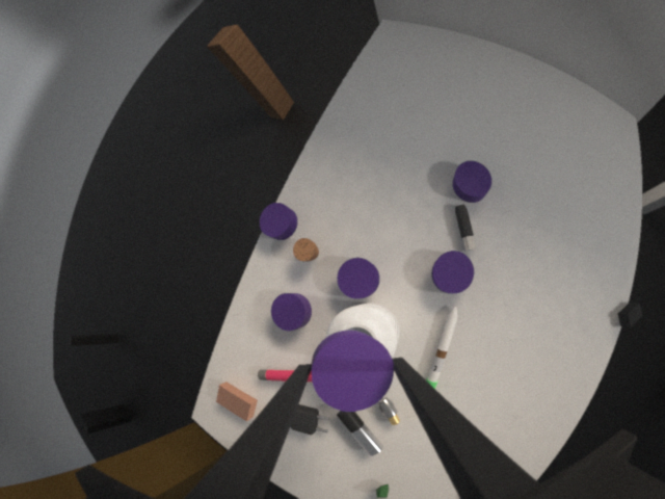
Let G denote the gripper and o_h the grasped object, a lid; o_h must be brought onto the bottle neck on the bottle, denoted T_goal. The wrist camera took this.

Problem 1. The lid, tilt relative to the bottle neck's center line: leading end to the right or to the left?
left
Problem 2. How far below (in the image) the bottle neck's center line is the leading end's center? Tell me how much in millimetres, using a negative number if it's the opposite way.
-1
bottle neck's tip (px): [356, 345]
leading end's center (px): [347, 365]
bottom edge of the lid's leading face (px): [347, 398]
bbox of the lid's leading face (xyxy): [311, 330, 383, 398]
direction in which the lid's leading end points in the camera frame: [-0.09, 0.21, 0.97]
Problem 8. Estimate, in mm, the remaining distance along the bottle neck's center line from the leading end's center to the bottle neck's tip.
Unclear at this size: about 49 to 73 mm. A closer look would settle it.
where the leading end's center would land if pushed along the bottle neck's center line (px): [366, 344]
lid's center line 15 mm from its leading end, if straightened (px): [341, 372]
